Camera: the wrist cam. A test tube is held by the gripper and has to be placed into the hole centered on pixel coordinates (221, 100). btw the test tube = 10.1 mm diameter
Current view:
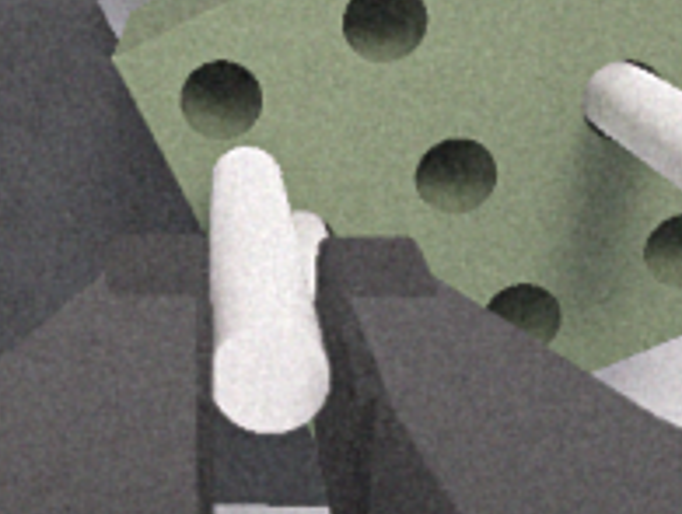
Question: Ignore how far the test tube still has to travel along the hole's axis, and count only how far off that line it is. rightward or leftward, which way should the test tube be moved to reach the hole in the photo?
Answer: leftward
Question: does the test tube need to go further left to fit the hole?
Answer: yes
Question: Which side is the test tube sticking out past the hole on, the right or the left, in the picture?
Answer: right
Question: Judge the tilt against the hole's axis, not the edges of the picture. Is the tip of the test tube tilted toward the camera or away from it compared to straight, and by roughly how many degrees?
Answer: Away from the camera, 3.8°
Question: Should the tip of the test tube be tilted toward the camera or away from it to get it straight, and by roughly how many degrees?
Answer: Toward the camera, 3.8°
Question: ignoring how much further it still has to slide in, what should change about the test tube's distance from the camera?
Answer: make it closer
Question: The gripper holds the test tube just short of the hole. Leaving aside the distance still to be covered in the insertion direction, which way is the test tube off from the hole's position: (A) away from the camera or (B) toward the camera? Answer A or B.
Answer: A
